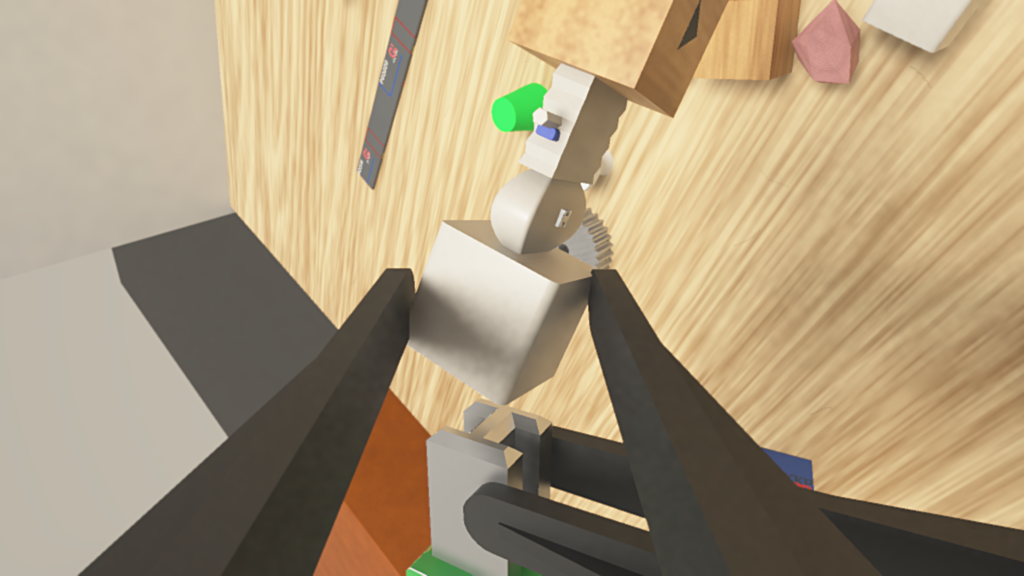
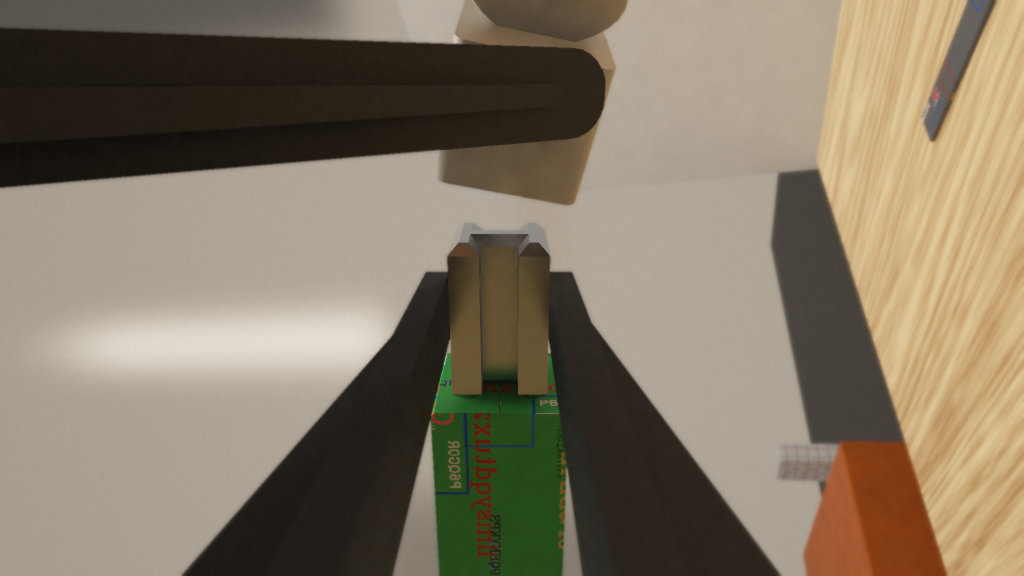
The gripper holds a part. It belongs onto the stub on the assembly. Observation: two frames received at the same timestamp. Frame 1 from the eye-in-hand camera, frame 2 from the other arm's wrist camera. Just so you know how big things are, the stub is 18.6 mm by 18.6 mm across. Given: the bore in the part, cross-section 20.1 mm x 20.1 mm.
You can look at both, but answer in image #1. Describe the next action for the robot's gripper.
Swing the part's tail end 22° to the left, pivoting on its leading end. Shift the part 2.0 mm to the right and 3.1 mm nearer to the camera. Then slide it straight on.

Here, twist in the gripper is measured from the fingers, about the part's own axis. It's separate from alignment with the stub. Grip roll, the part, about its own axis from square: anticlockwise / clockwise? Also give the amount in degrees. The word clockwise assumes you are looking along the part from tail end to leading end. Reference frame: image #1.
28° clockwise
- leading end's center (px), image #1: [480, 357]
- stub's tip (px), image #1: [491, 422]
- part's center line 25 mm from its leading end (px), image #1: [528, 245]
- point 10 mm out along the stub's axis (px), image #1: [490, 377]
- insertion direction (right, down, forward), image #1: [0.00, 0.95, 0.32]
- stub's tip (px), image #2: [499, 231]
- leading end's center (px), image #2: [507, 161]
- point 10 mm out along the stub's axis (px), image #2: [499, 180]
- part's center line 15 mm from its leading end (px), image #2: [523, 85]
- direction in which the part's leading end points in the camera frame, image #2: [-0.19, 0.76, 0.62]
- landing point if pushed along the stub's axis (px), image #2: [507, 227]
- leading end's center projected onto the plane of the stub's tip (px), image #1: [481, 414]
